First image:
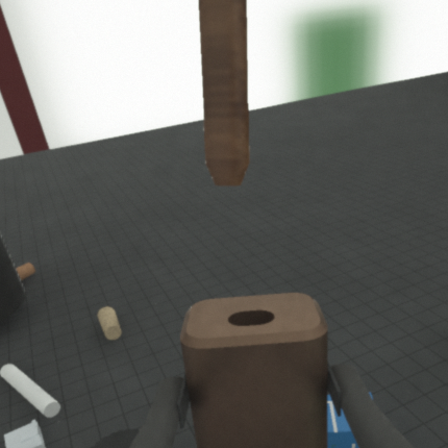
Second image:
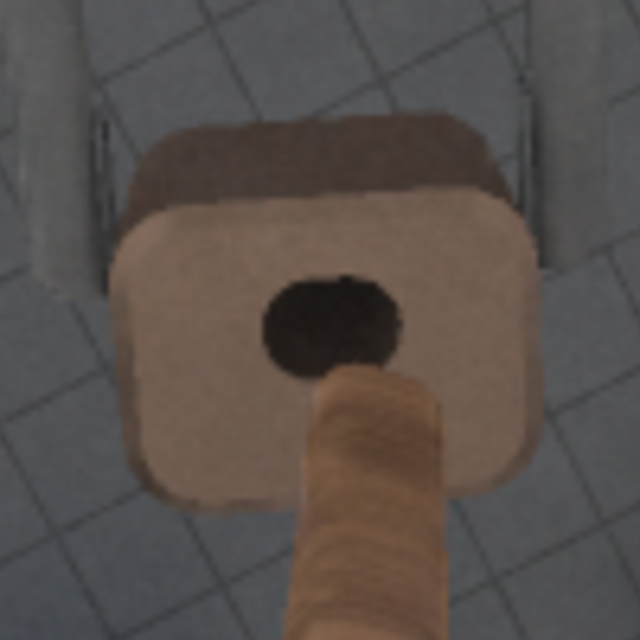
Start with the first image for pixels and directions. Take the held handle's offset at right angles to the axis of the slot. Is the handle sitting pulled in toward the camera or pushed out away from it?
Pulled in toward the camera, 2.7 mm.

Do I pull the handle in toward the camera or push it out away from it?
Push it out away from the camera, 2.7 mm.

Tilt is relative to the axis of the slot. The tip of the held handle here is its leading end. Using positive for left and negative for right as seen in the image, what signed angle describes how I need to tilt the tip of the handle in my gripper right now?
-4°

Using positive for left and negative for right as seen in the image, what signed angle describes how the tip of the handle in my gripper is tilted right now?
4°

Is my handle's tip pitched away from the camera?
No.

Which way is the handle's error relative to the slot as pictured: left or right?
Left

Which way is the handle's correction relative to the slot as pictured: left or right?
Right
